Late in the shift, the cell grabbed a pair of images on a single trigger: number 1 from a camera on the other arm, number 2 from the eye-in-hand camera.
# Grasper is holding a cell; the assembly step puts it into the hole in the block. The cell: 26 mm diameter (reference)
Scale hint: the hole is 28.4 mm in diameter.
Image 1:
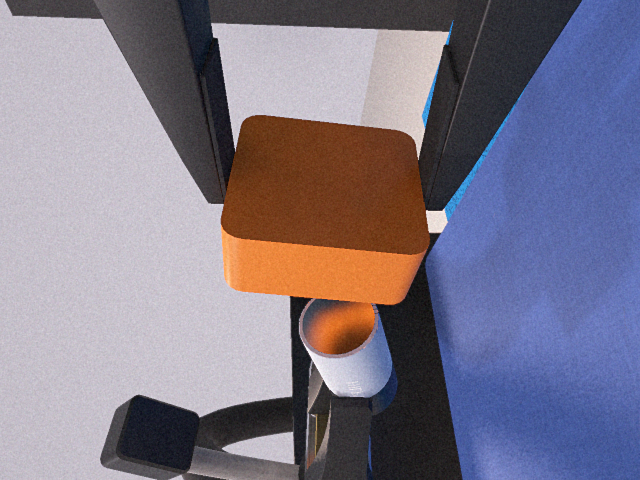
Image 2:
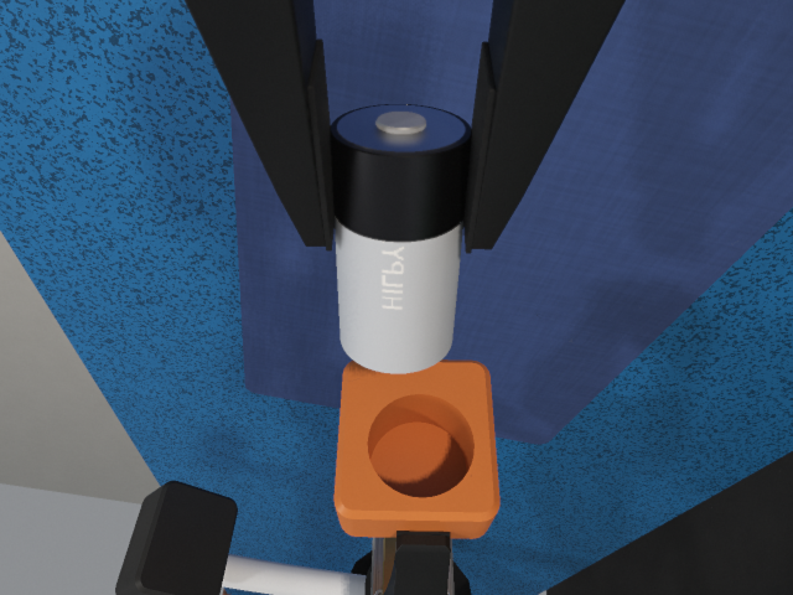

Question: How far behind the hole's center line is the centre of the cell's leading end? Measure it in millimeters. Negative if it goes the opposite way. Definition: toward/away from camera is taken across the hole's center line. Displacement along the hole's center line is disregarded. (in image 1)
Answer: -5
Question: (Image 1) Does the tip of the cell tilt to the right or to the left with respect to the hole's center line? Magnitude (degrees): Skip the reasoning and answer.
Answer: Left, 20 degrees
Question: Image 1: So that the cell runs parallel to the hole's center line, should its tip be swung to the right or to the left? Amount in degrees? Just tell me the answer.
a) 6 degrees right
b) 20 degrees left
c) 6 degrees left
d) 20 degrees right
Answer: d
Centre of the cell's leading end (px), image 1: (338, 320)
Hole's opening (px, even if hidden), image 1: (306, 231)
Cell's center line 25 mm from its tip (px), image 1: (352, 355)
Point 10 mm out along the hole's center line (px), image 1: (302, 254)
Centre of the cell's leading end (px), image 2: (396, 336)
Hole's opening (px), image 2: (420, 443)
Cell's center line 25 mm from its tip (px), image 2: (398, 243)
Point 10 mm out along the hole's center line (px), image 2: (422, 429)
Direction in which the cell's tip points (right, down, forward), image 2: [-0.02, 0.80, 0.59]
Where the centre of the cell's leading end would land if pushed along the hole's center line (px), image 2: (395, 395)
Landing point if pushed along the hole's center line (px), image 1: (355, 256)
